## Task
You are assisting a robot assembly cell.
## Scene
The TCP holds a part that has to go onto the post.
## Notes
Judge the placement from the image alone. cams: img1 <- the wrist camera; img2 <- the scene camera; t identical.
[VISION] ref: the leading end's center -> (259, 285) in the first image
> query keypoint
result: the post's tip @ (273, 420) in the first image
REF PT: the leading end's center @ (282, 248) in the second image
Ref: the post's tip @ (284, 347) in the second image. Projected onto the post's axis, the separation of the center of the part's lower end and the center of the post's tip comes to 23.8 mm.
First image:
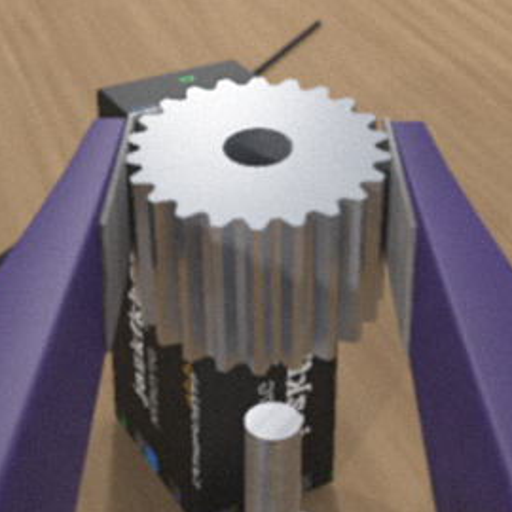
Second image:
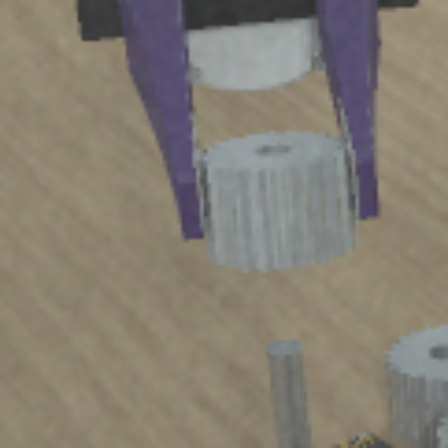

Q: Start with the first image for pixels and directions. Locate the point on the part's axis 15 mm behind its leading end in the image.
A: (258, 196)

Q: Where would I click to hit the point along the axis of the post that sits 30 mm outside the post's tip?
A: (274, 242)

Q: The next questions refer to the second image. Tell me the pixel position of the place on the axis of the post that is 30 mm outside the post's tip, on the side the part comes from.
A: (271, 226)

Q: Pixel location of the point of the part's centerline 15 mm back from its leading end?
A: (276, 184)

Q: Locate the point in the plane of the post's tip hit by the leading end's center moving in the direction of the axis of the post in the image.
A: (292, 344)

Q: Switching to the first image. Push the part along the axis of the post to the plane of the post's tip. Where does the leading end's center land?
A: (259, 426)

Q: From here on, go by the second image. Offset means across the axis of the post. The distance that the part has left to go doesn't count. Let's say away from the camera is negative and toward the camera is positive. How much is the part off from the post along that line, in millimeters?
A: -1.2 mm

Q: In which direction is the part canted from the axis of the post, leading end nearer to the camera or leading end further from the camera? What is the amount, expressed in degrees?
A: 7° nearer

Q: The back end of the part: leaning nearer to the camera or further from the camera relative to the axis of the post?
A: further

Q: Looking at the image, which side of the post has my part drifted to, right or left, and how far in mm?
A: Right, 2.0 mm

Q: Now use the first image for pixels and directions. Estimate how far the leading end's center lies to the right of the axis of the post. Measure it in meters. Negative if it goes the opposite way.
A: -0.0020
